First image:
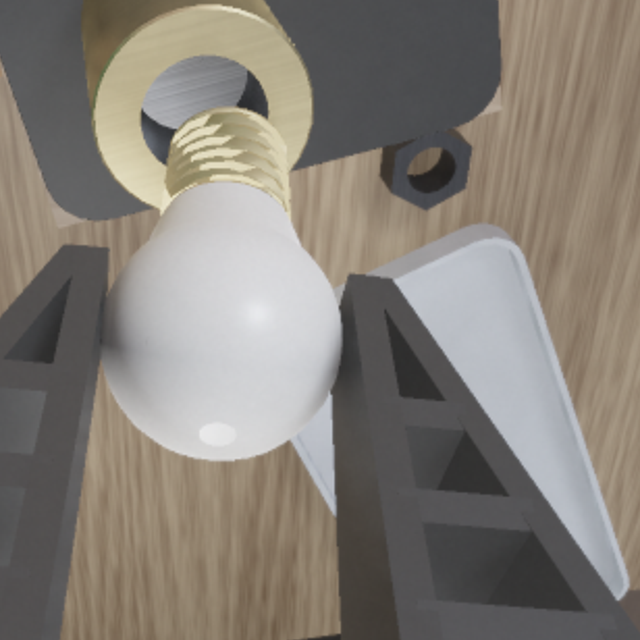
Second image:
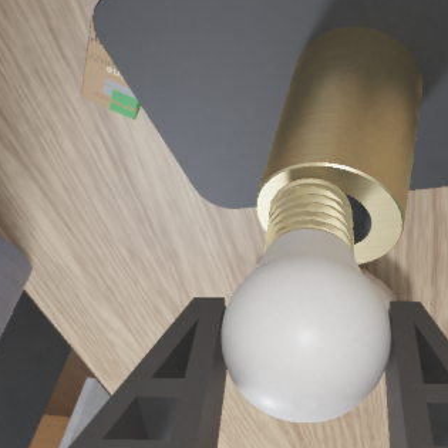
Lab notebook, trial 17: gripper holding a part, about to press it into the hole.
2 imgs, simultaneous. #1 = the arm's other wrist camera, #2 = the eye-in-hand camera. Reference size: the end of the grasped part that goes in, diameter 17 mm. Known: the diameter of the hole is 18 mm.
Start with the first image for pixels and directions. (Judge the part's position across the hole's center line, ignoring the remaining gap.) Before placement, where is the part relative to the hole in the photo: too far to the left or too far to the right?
It's too far to the right.
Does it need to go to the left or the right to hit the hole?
left
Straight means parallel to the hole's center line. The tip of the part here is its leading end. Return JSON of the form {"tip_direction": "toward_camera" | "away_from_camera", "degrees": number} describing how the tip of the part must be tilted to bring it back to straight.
{"tip_direction": "away_from_camera", "degrees": 8}
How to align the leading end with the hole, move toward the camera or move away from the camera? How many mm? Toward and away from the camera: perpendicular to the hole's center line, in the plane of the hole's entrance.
toward, 5.3 mm
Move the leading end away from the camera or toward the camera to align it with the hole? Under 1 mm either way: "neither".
toward
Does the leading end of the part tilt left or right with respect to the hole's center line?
right
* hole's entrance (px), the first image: [205, 118]
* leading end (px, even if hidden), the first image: [227, 154]
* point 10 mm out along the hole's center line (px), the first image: [215, 147]
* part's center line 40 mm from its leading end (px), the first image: [220, 372]
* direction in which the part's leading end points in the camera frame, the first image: [0.02, -0.70, 0.72]
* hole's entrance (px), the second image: [328, 219]
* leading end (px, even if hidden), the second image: [310, 211]
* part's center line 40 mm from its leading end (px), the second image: [305, 361]
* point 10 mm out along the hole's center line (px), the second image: [320, 257]
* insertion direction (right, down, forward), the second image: [0.17, -0.83, 0.53]
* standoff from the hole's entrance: 2.2 mm
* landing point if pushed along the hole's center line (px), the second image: [312, 203]
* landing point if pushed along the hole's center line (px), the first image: [225, 147]
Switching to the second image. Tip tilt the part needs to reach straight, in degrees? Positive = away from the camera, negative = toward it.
-14°
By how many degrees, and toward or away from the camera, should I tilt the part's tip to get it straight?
14 degrees, toward the camera.
